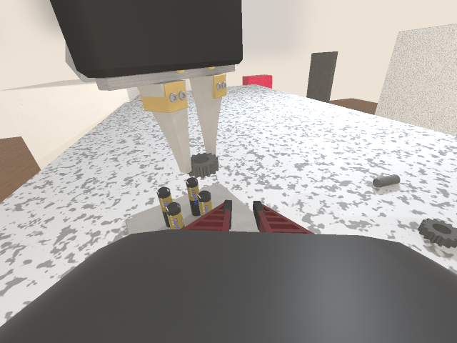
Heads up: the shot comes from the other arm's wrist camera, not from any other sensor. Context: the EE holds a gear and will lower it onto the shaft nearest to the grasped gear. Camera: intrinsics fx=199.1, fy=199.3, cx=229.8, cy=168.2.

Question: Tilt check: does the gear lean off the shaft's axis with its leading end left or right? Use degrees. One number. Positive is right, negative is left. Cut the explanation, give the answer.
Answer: 1.2
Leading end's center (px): [203, 169]
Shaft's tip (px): [203, 193]
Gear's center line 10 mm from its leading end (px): [201, 159]
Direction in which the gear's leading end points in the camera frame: [0.07, 0.86, 0.51]
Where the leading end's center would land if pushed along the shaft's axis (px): [206, 193]
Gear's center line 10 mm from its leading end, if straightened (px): [201, 159]
